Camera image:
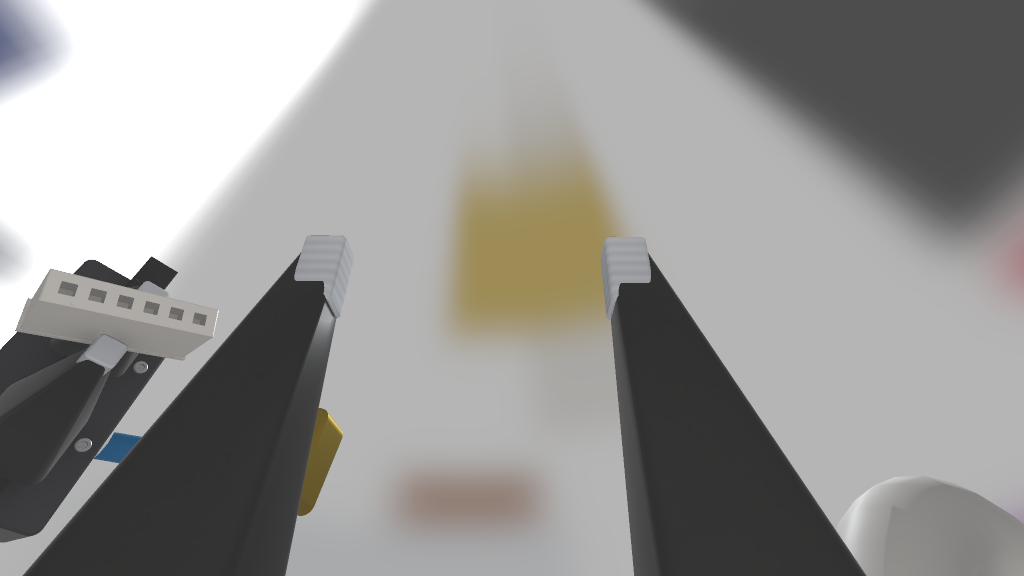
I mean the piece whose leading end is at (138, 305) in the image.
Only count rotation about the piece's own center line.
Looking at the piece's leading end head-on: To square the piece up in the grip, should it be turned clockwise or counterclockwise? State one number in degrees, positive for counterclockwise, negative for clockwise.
-19.6

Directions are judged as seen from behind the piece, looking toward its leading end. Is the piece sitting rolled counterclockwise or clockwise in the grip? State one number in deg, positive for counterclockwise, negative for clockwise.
-19.6
